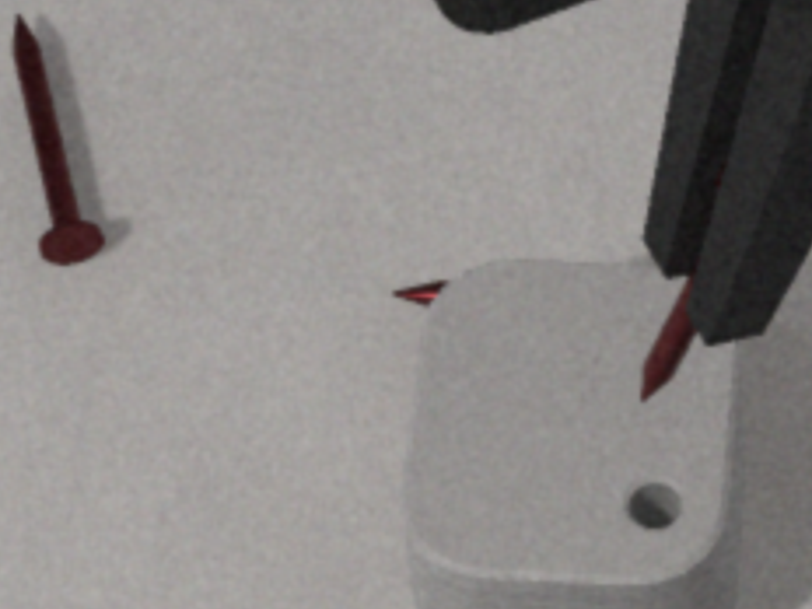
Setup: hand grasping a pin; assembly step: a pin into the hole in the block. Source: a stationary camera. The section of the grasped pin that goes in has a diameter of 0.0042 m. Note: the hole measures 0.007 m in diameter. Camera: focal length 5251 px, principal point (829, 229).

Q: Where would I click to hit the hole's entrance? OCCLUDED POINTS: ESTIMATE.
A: (655, 502)

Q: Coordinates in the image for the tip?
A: (642, 400)

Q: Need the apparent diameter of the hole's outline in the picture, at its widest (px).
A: 54 px

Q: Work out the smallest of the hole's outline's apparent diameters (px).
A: 46 px

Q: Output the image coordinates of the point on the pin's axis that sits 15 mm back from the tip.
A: (681, 325)

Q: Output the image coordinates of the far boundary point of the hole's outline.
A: (653, 480)

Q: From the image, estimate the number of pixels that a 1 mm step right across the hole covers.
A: 7.7

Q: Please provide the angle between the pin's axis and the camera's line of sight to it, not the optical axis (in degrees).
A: 44 deg

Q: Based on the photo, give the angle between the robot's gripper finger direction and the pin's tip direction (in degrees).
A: 6 deg

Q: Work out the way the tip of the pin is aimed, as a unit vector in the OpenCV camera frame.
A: [-0.34, 0.63, 0.69]

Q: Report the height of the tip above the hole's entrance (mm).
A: 29 mm

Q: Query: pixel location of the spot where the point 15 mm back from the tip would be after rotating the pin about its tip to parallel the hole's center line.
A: (638, 335)

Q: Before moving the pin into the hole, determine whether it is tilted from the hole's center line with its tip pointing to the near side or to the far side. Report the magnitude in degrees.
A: Near side, 7 deg

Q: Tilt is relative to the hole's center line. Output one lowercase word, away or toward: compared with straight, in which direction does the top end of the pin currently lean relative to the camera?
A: away

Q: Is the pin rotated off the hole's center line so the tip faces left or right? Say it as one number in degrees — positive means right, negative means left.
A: -21

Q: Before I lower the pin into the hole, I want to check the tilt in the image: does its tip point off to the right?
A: No

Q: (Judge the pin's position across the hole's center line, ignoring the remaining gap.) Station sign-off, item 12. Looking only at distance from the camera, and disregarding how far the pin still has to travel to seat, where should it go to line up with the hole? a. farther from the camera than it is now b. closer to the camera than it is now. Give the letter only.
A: a

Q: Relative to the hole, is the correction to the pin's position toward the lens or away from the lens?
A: Away from the lens

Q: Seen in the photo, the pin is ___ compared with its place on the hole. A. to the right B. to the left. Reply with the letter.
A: B
